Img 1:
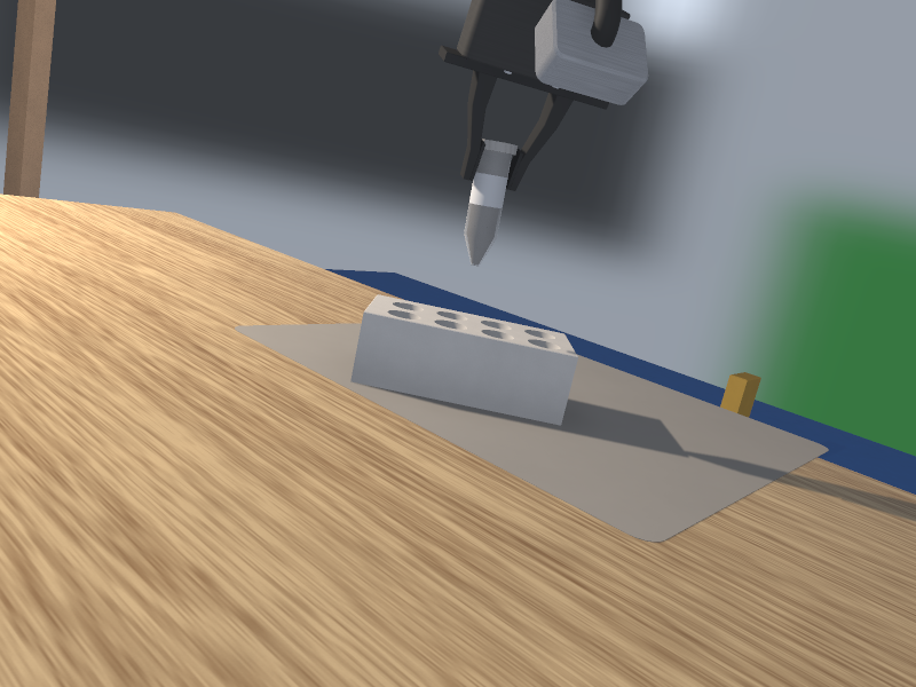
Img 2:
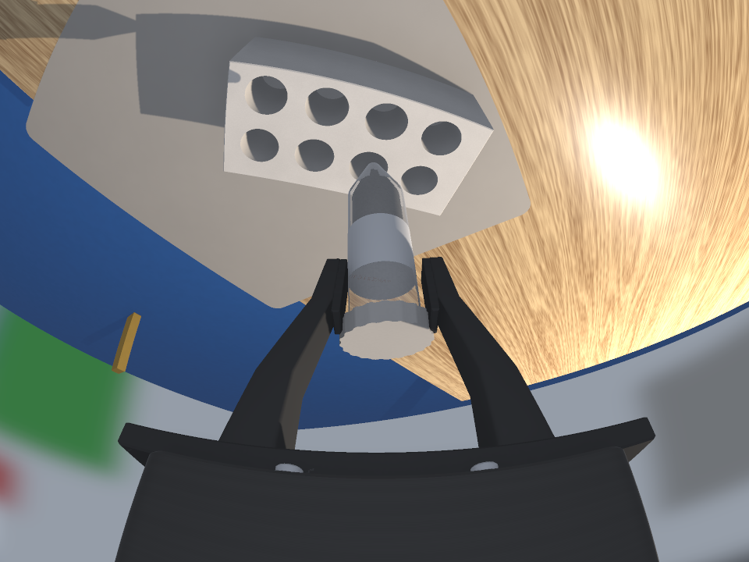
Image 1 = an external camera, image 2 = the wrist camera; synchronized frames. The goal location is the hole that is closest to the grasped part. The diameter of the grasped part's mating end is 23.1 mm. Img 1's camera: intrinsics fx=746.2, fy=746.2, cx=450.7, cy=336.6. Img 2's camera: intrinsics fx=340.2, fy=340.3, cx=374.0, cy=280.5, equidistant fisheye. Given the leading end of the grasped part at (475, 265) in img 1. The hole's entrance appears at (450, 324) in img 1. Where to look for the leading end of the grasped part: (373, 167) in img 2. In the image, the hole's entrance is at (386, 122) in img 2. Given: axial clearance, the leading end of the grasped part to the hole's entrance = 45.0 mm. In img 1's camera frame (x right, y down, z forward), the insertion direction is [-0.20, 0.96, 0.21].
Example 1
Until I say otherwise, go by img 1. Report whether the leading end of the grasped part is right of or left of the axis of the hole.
right
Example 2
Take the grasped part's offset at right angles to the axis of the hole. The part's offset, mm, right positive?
7.8 mm
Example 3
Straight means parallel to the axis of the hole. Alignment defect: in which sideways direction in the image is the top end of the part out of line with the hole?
Left
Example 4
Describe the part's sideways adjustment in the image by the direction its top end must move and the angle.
Right, 2°
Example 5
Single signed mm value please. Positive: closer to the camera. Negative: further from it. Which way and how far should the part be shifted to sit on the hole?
2.2
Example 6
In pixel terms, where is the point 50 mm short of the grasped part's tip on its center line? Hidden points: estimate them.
(487, 194)
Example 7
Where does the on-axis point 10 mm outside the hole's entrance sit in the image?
(453, 311)
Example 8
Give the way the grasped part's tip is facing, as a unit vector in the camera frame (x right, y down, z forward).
[-0.17, 0.96, 0.21]
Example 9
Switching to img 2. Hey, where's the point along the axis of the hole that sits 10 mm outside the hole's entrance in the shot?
(387, 130)
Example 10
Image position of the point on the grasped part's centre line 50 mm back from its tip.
(380, 251)
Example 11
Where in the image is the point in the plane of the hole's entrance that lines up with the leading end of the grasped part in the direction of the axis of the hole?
(372, 121)
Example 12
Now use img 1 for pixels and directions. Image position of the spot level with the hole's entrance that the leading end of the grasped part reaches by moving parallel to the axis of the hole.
(461, 326)
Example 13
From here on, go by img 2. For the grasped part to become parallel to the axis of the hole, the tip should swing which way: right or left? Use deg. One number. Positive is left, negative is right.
-2
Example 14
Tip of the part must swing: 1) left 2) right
2
